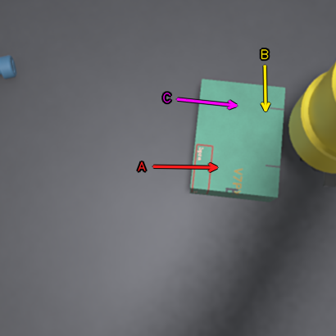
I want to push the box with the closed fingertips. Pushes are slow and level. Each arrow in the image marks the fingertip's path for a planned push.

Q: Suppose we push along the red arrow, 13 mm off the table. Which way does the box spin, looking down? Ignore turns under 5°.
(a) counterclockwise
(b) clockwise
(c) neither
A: a

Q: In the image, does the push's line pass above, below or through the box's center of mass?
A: Below it

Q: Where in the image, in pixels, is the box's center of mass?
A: (236, 141)

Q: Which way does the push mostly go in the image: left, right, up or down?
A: right

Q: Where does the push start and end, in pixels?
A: From (154, 166) to (216, 167)
